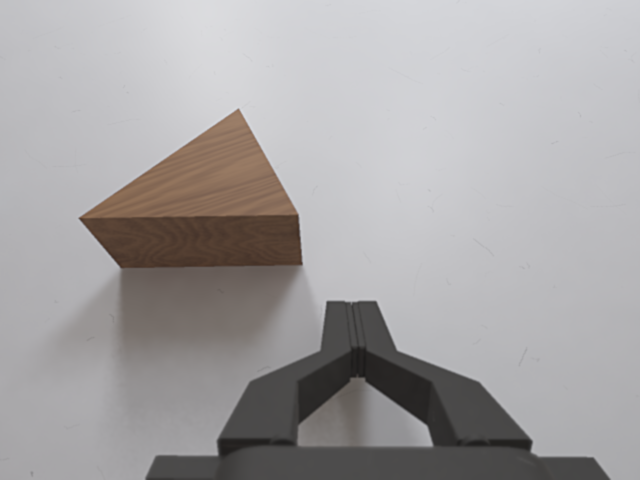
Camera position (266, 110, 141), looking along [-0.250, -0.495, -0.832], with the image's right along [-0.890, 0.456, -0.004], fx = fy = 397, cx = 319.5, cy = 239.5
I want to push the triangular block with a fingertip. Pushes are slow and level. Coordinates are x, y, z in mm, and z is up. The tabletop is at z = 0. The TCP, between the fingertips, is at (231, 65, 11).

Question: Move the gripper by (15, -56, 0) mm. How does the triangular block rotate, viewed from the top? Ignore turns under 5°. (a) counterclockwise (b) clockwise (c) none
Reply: a

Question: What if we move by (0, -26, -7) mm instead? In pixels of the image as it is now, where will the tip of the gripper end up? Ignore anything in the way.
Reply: (317, 267)
